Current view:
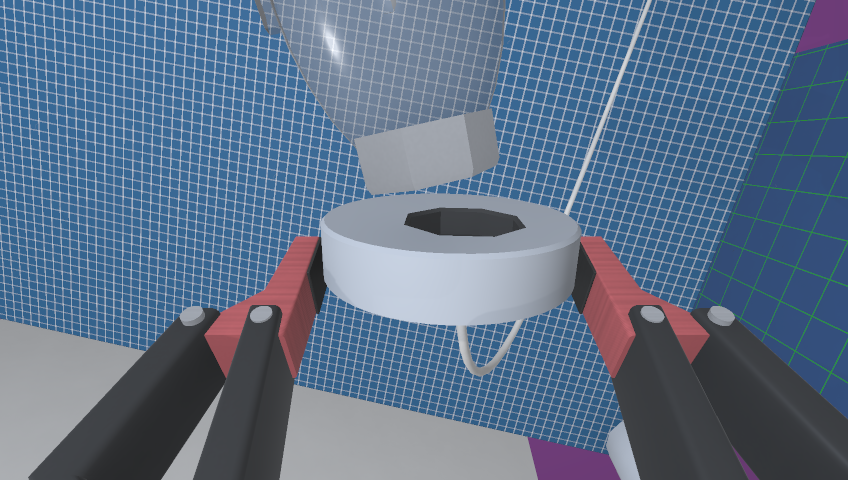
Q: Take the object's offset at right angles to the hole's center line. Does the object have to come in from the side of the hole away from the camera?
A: No
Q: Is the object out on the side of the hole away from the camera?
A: No
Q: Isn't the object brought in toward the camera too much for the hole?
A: Yes
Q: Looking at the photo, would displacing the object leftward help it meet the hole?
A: No
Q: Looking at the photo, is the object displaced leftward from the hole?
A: Yes
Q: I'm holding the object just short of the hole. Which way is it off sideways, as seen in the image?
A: Left.
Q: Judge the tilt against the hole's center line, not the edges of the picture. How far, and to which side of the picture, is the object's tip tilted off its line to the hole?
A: 13° to the right
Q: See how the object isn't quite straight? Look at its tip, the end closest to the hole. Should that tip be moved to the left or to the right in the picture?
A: Left
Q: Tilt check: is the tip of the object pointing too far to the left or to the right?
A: right
